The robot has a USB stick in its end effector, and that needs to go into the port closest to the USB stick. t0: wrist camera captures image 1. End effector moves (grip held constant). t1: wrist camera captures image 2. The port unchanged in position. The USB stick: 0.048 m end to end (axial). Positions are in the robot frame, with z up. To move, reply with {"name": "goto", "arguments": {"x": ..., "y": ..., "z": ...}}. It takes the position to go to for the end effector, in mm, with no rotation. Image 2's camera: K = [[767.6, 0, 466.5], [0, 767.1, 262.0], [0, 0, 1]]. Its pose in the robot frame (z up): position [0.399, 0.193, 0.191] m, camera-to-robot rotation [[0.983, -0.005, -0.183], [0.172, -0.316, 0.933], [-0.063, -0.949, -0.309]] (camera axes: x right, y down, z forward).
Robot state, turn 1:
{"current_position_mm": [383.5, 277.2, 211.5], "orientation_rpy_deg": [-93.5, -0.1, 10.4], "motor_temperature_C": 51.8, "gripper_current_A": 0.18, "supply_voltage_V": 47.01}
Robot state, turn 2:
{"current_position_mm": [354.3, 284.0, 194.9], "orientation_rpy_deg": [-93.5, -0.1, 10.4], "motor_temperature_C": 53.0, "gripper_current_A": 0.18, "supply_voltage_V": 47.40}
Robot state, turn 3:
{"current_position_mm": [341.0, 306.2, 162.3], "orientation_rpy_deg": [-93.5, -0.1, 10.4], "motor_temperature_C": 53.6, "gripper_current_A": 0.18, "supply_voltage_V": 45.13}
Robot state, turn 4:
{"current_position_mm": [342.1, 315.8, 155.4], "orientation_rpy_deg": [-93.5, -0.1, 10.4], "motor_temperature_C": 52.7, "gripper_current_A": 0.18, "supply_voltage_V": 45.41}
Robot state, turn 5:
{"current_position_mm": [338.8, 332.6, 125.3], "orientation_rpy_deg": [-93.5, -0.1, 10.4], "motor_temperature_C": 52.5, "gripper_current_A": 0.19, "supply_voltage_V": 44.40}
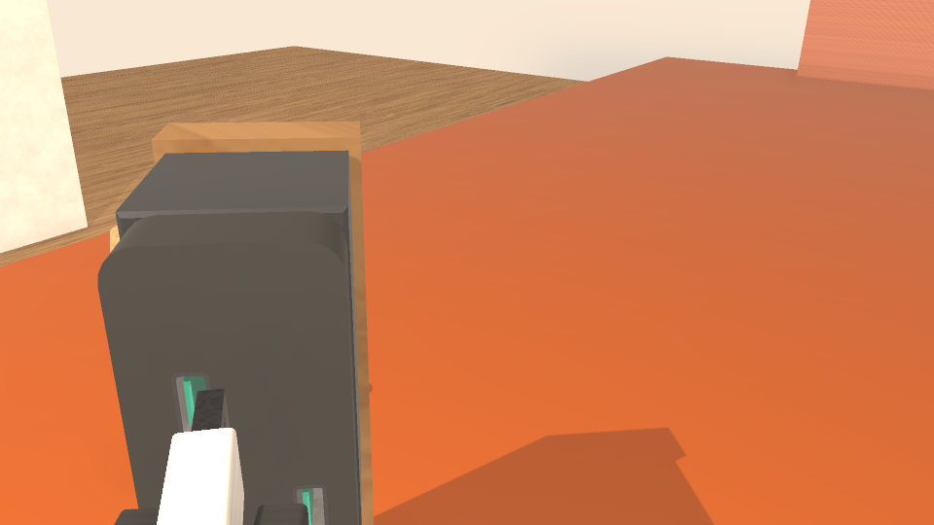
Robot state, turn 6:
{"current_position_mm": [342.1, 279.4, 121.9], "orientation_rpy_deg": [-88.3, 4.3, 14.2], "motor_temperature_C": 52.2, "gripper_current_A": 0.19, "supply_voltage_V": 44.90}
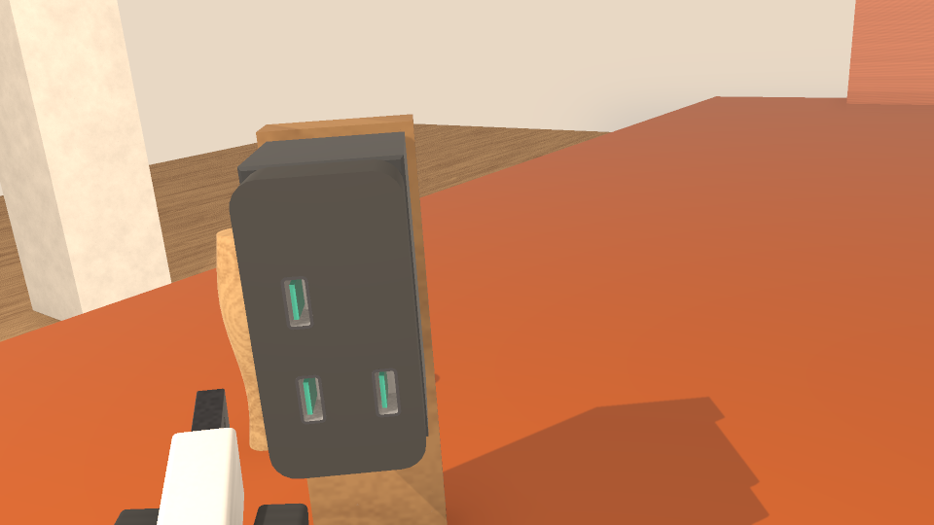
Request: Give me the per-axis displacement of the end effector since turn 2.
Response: [-12.2, -4.6, -73.0]
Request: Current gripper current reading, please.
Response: 0.19 A
